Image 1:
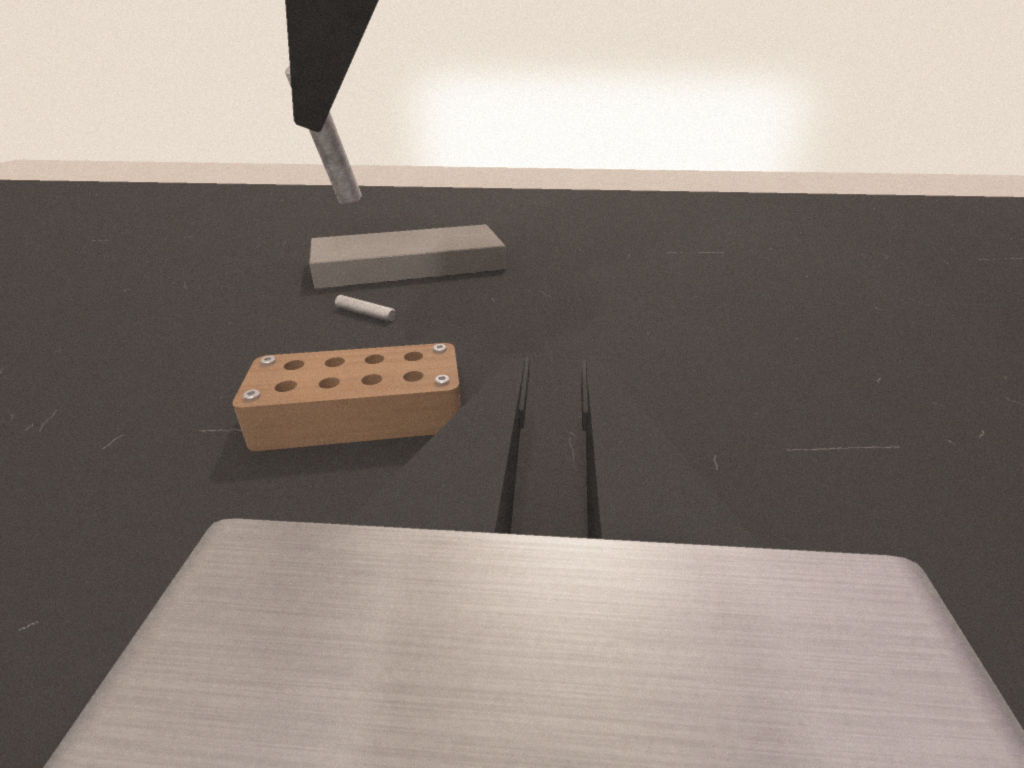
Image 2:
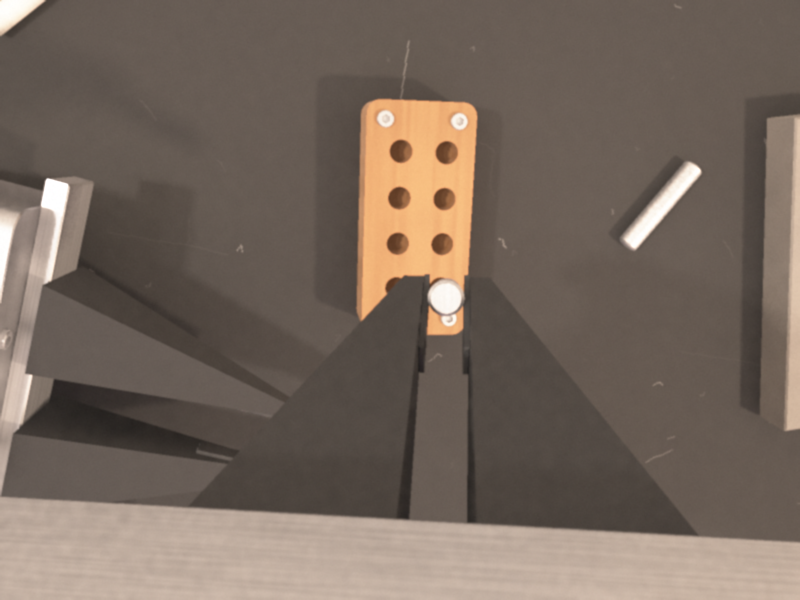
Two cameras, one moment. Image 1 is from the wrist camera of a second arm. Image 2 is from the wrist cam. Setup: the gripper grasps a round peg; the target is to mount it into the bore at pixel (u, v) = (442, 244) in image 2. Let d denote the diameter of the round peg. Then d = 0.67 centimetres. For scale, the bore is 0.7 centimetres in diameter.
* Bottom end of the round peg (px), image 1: (350, 200)
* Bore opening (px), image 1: (374, 359)
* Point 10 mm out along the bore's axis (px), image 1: (370, 334)
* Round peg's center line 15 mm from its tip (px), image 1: (330, 147)
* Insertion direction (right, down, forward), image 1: [-0.01, 0.85, 0.53]
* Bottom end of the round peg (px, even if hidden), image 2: (447, 292)
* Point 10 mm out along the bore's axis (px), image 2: (448, 249)
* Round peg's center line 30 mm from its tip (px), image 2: (446, 297)
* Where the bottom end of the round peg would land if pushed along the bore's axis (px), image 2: (407, 250)
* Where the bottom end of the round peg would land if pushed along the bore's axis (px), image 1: (378, 374)

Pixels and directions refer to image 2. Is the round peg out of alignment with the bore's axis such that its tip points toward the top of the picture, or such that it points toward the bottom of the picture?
Down

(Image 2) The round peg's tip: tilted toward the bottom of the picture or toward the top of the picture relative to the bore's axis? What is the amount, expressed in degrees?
Down, 11°

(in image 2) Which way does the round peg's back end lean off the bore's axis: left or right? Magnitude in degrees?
Left, 12°

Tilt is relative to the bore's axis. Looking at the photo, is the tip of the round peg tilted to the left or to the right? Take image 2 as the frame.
To the right.

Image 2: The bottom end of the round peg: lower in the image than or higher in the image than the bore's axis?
Lower

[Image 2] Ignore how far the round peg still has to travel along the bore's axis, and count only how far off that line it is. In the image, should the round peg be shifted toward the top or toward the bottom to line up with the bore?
Toward the top
